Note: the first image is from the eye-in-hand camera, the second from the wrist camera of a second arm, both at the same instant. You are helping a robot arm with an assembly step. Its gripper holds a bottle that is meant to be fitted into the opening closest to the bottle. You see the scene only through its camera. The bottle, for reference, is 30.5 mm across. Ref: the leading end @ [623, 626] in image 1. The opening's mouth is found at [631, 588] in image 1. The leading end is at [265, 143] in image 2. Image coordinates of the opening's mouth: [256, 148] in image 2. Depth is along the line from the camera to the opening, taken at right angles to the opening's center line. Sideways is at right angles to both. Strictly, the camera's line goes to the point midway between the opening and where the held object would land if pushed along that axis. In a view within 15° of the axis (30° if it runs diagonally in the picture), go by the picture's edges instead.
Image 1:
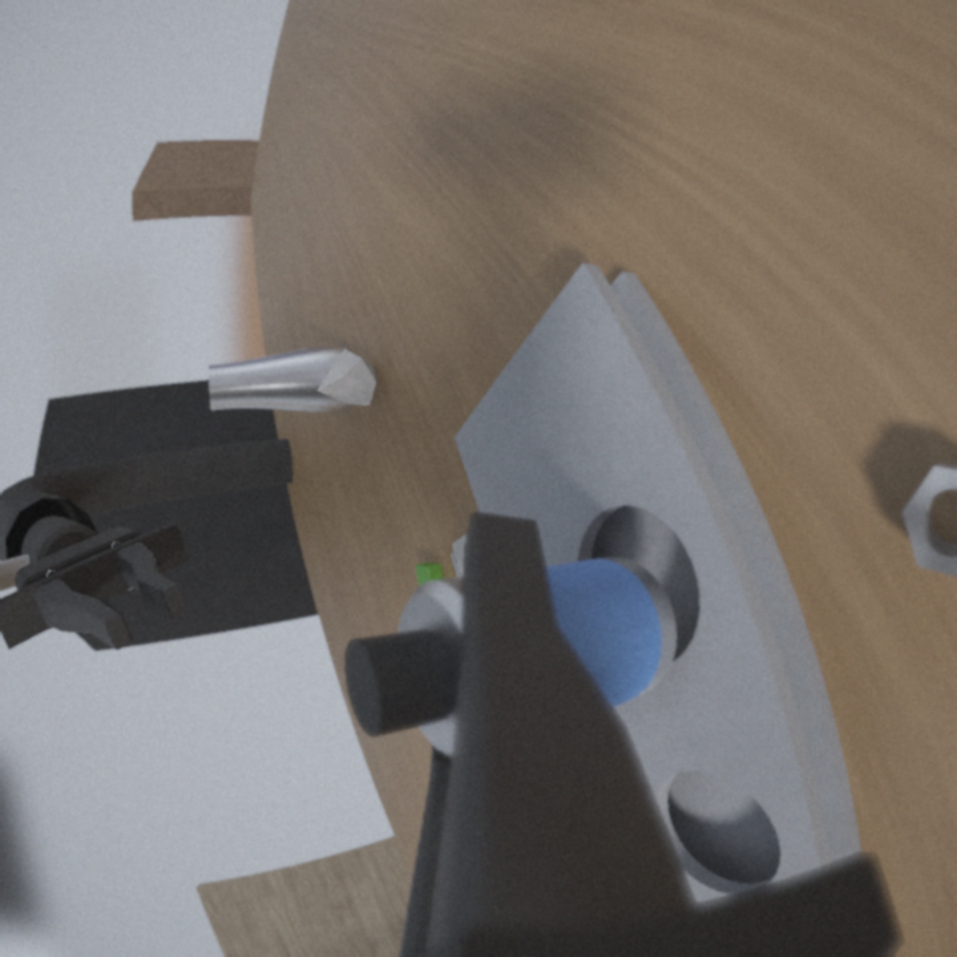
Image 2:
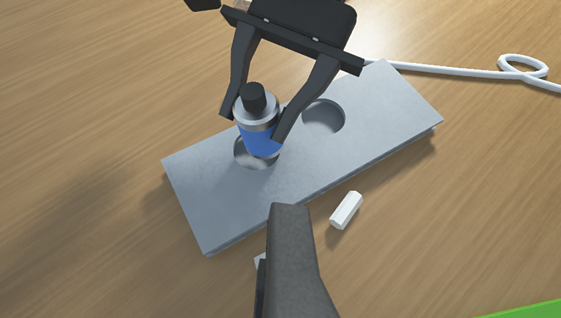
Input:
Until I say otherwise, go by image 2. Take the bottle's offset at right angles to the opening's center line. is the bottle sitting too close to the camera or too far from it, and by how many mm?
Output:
too far from the camera, 1 mm
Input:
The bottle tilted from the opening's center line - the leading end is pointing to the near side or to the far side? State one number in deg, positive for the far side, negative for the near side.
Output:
-4
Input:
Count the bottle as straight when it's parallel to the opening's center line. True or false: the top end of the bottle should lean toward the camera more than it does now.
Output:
True
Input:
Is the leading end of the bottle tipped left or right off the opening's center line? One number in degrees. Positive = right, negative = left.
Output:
+7
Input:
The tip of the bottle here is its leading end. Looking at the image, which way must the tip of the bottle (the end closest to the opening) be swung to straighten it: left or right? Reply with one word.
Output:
left
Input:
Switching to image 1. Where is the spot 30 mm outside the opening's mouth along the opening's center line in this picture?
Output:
[519, 628]
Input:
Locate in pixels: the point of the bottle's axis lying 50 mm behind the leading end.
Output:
[409, 679]
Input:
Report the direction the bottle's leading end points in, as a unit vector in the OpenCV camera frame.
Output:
[0.83, 0.01, 0.55]
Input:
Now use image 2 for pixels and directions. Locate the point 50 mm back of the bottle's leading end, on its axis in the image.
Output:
[254, 99]
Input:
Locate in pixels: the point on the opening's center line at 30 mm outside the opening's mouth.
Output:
[254, 127]
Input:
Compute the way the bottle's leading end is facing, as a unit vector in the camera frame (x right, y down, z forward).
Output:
[0.10, 0.50, 0.86]
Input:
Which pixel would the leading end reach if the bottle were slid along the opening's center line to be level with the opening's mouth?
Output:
[265, 146]
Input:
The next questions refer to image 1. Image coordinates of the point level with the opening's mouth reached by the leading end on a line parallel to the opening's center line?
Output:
[637, 620]
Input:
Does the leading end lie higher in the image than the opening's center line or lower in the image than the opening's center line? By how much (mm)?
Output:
Lower, 7 mm
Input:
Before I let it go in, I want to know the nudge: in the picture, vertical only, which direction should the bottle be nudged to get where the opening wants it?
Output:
Up
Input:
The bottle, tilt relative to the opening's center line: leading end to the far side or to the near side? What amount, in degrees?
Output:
Far side, 7°
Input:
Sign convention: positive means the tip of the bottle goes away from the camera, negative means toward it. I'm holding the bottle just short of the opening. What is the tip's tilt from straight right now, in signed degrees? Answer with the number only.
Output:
7
